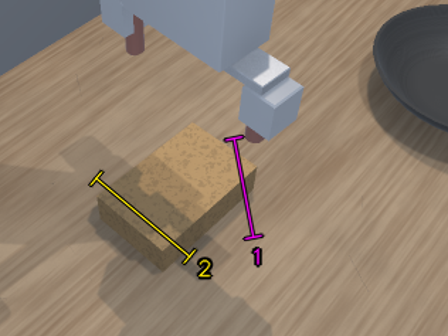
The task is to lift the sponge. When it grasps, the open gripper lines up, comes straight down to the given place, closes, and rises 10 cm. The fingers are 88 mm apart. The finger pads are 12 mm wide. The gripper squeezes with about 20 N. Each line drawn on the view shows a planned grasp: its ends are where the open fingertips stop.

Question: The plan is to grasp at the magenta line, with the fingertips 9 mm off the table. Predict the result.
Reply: It slips out as the fingers close.
